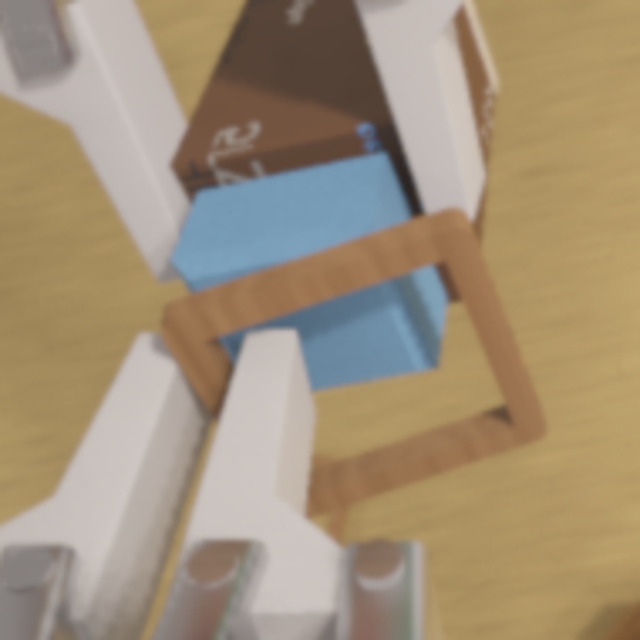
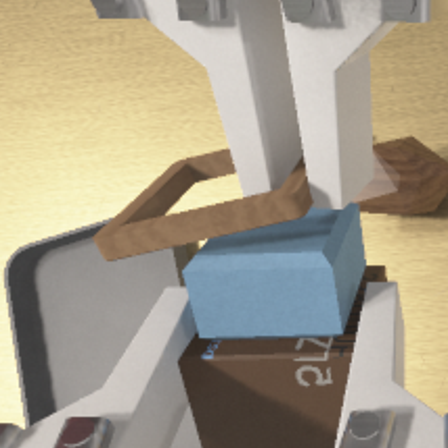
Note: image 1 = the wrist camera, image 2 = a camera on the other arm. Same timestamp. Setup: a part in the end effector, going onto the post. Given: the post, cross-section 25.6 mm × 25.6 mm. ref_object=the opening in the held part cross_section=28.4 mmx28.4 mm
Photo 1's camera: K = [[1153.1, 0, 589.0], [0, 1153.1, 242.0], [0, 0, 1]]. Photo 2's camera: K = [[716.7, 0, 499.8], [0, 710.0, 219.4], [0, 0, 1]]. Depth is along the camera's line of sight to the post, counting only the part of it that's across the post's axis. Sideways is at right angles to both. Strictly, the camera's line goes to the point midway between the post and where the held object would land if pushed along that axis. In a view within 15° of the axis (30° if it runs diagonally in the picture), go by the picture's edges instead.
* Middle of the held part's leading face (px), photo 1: (367, 362)
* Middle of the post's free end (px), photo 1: (307, 327)
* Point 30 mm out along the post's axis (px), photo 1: (257, 523)
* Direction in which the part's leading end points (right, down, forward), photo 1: [-0.22, -0.57, 0.79]
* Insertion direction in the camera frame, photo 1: [-0.02, -0.63, 0.78]
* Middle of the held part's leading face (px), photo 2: (237, 196)
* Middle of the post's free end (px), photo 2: (276, 225)
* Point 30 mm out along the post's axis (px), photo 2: (245, 65)
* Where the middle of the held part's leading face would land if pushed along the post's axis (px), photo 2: (242, 218)
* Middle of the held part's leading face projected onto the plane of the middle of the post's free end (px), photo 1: (372, 335)
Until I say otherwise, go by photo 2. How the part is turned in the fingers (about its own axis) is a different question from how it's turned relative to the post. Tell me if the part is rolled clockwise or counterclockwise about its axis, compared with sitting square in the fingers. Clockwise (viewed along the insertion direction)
Counterclockwise
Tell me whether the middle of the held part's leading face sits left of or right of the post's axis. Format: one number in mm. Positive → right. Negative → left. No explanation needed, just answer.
-5.6
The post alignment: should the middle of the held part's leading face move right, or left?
Right
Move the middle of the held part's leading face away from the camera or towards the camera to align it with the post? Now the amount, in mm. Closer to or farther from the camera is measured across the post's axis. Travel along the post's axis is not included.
Towards, 5.7 mm
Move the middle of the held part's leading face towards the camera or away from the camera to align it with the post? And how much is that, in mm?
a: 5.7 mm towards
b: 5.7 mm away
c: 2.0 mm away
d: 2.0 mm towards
a
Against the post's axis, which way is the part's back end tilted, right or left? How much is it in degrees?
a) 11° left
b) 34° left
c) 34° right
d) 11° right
a
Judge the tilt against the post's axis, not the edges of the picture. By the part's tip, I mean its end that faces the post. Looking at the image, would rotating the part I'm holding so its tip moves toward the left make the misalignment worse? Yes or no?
No
